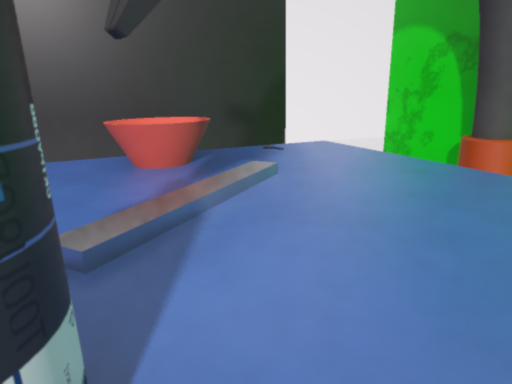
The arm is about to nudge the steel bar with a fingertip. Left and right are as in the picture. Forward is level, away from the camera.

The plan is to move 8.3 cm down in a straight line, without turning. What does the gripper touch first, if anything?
Nothing
